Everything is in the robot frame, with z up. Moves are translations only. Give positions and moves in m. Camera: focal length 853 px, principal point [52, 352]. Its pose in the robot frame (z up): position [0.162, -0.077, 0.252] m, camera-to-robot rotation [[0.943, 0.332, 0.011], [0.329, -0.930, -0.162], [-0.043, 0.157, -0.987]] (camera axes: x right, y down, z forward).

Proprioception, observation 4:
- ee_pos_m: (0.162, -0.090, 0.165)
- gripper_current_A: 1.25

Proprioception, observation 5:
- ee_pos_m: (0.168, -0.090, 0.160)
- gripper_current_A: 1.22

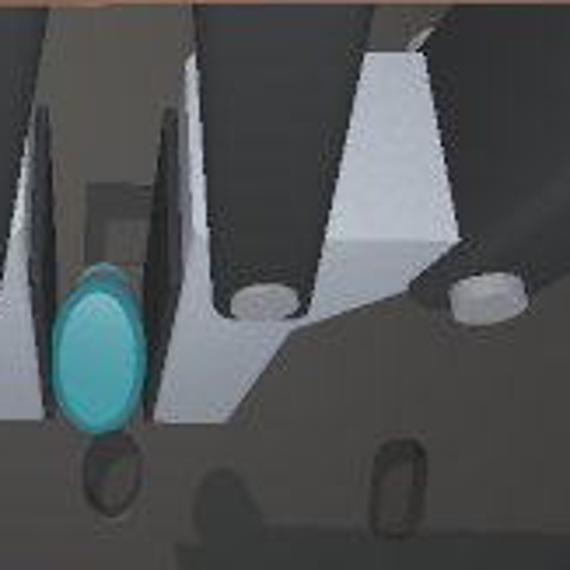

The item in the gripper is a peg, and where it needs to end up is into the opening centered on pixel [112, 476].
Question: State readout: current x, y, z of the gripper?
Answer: (0.168, -0.090, 0.160)

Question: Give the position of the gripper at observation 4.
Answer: (0.162, -0.090, 0.165)

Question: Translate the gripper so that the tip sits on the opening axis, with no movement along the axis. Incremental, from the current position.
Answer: (0.013, -0.029, 0.000)
